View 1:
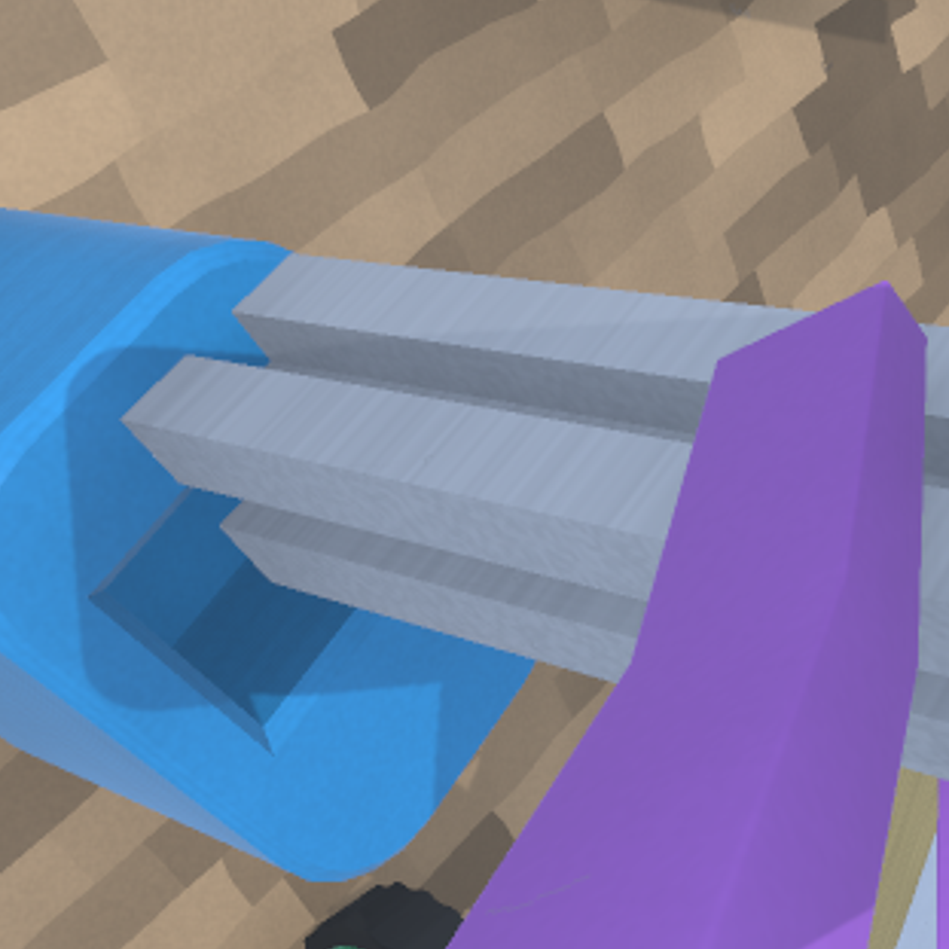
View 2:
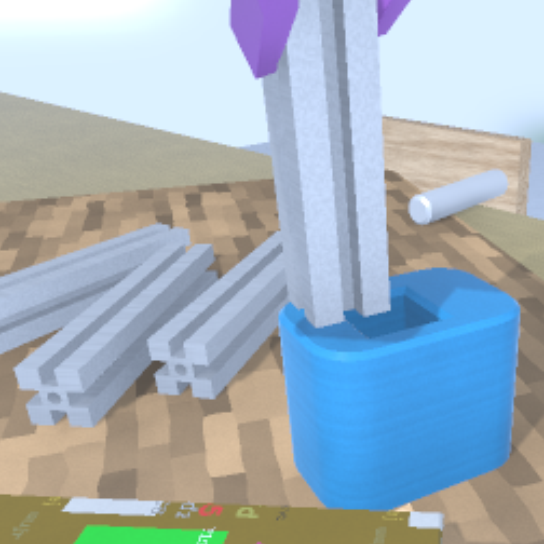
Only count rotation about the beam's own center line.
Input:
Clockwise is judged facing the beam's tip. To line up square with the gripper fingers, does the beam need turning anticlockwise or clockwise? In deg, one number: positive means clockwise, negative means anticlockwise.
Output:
3

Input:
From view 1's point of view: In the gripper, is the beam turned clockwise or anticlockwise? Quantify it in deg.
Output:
Clockwise, 3°

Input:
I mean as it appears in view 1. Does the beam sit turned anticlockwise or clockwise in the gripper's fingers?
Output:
Clockwise

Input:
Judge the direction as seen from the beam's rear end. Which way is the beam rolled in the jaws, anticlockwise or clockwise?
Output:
Clockwise
